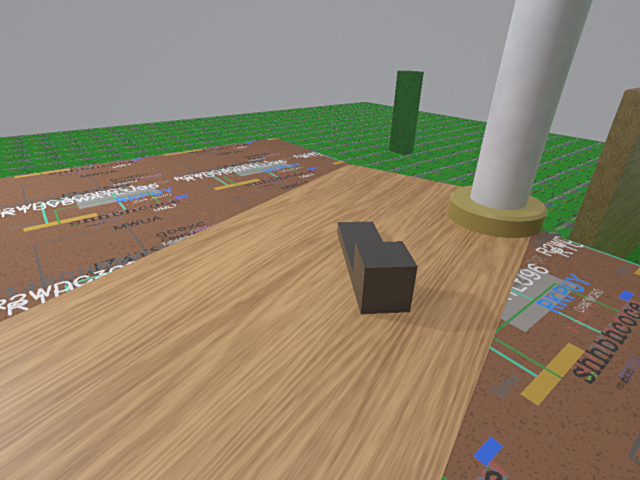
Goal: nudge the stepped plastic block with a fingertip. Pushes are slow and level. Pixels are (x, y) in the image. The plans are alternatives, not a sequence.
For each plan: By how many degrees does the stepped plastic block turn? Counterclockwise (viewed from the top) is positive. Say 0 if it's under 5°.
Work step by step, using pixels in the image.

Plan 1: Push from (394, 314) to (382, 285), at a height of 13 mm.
Center of mass: (373, 263)
The line of the push goes through the center of mass.
That leaves almost no lever to turn it.
Answer: 0

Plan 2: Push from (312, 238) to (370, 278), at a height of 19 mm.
Center of mass: (373, 263)
Looking along the push, its line passes 22 mm right of the center of mass.
Pushing on the right turns it counterclockwise.
Answer: 23

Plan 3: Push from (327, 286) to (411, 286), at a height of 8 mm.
Center of mass: (373, 263)
Looking along the push, its line passes 23 mm right of the center of mass.
Pushing on the right turns it counterclockwise.
Answer: 40

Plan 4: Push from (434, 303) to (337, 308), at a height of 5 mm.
Center of mass: (373, 263)
Looking along the push, its line passes 40 mm left of the center of mass.
Pushing on the left turns it clockwise.
Answer: -46

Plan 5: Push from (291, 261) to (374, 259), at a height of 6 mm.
Center of mass: (373, 263)
Looking along the push, its line passes 16 mm left of the center of mass.
Pushing on the left turns it clockwise.
Answer: -31

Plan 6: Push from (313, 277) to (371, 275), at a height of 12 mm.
Center of mass: (373, 263)
Looking along the push, its line passes 16 mm right of the center of mass.
Pushing on the right turns it counterclockwise.
Answer: 18
